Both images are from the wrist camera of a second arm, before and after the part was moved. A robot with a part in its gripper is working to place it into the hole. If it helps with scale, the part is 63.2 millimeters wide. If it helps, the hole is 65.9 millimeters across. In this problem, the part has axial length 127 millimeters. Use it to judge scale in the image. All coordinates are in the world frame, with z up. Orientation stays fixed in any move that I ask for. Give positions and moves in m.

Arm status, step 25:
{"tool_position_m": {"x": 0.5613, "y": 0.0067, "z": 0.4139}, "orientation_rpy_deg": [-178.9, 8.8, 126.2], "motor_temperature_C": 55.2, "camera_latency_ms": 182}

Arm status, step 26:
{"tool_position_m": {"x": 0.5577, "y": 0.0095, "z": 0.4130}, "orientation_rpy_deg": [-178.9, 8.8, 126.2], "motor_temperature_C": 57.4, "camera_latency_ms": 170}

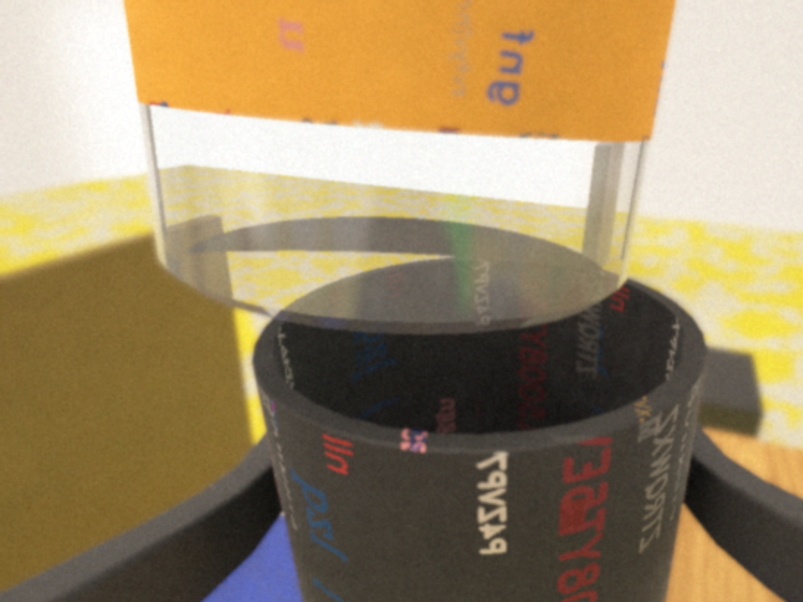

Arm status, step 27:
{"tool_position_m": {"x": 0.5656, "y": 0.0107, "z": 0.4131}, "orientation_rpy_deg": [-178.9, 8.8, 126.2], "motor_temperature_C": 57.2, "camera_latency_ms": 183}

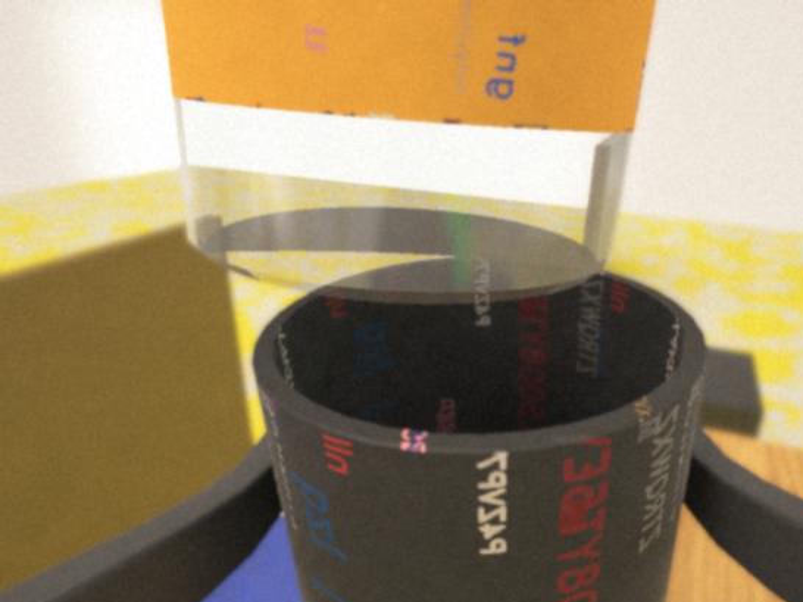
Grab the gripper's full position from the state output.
{"x": 0.5656, "y": 0.0107, "z": 0.4131}
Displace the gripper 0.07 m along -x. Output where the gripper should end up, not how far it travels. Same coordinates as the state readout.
{"x": 0.4956, "y": 0.0107, "z": 0.4131}
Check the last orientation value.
[-178.9, 8.8, 126.2]
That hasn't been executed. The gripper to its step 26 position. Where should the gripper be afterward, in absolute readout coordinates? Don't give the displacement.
{"x": 0.5577, "y": 0.0095, "z": 0.4130}
